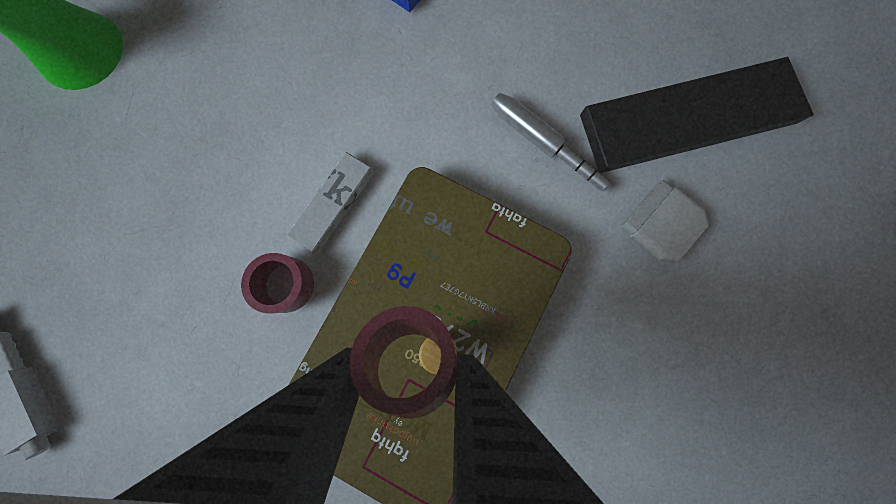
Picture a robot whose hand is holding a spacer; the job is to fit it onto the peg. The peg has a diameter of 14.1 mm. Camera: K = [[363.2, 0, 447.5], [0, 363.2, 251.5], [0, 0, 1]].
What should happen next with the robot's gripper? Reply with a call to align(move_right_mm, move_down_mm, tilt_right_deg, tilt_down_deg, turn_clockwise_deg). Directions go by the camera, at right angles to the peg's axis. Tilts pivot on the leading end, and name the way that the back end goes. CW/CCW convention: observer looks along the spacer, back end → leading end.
align(6.5, 0.2, 4, 19, 0)
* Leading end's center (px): [411, 368]
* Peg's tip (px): [437, 355]
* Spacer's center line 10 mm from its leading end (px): [405, 360]
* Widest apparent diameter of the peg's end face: 34 px
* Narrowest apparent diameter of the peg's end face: 32 px
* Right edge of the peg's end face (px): [453, 355]
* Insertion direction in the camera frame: [0.01, 0.15, 0.99]
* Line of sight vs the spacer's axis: 14°
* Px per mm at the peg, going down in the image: 2.8
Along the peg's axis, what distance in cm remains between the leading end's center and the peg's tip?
Hard to tell from nearly end-on: about 2.60 to 4.10 cm. A side view would settle it.
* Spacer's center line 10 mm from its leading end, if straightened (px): [407, 374]
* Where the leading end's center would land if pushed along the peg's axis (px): [420, 354]
